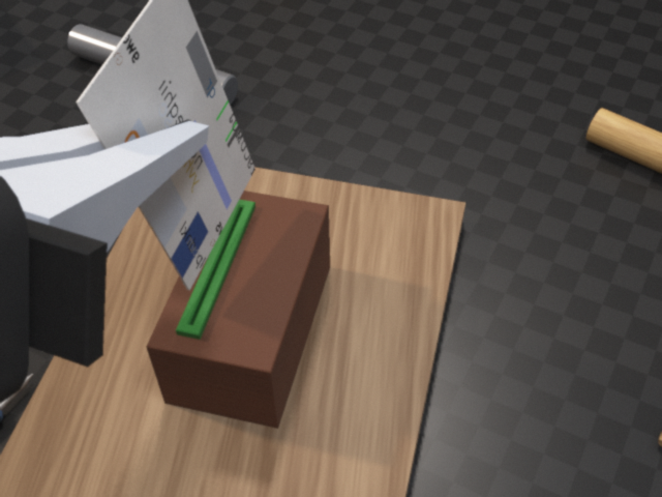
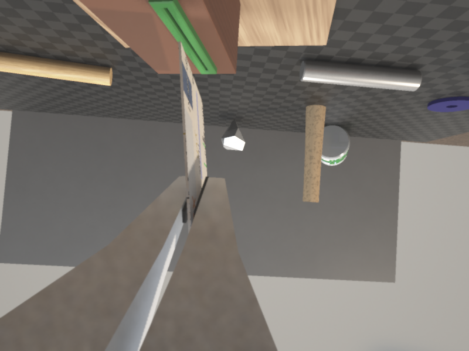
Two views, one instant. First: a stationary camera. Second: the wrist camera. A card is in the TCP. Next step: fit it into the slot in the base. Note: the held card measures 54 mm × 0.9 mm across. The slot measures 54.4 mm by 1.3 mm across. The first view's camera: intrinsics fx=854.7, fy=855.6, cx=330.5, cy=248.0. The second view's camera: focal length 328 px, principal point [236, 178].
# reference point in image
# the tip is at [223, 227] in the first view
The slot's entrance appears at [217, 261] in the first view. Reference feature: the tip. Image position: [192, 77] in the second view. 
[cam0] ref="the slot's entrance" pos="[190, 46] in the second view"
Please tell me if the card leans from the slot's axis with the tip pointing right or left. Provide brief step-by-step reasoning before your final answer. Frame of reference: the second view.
Tip at [192, 77]
50 mm back along its center line: [199, 191]
If it were straight, that would be at [184, 192]
The difference has a component of 14.7 px right
At about 2.43 px/mm, that's 14.7 / 2.43 = 6.0 mm
Its tail end leans asin(6.0 / 50) = 7° that way, so its tip points left
=> Left

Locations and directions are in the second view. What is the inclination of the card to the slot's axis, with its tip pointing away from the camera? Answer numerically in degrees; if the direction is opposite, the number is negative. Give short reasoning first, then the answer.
If it were straight, the card would be seen about 71° from end-on
It's seen about 63° from end-on
Its tail end leans 71 - 63 = 8° toward the camera, so its tip points away from the camera
=> 8

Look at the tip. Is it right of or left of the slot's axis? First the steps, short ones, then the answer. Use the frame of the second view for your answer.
Tip at [192, 77], slot at [190, 46]
Gap along the axis ≈ 9.9 mm
Pushed straight in, it lands at [194, 54]
Its miss has a component of 4.7 px right
Scale that way ≈ 2.41 px/mm
Offset = 4.7 / 2.41 = 2.0 mm
=> Right

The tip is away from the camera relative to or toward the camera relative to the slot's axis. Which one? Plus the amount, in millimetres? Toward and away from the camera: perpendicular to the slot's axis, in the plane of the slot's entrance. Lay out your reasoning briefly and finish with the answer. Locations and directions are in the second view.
The second view: tip at [192, 77], slot at [190, 46]
The first view: tip at [223, 227], slot at [217, 261]
Let g be the gap along the axis, d the offset away from the second view's camera, and s the offset to the right in the second view
s ≈ 1.9 mm
In the second view it looks 12.1 mm out along the axis: 0.92 g + 0.4 d = 12.1
In the first view it looks 4.0 mm across the axis (right is positive): 0.72 d - 0.69 s = 4.0
Solving: g = 9.9 mm, d = 7.4 mm
=> Away, 7.4 mm

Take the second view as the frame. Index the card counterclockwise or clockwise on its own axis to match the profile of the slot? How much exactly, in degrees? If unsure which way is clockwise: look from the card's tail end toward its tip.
Counterclockwise, 8 degrees

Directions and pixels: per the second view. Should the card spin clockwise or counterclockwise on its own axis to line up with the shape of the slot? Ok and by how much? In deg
Counterclockwise, 8 degrees
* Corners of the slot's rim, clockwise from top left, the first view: [239, 207], [242, 208], [193, 321], [190, 320]
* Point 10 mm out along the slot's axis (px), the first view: [214, 243]
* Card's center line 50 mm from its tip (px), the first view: [174, 125]
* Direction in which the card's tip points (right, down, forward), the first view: [0.20, 0.59, 0.78]
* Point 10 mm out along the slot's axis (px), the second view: [188, 70]
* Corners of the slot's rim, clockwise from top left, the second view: [163, 10], [167, 10], [207, 70], [205, 70]
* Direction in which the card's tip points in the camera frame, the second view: [-0.08, -0.98, 0.17]
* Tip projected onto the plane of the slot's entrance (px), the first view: [226, 245]
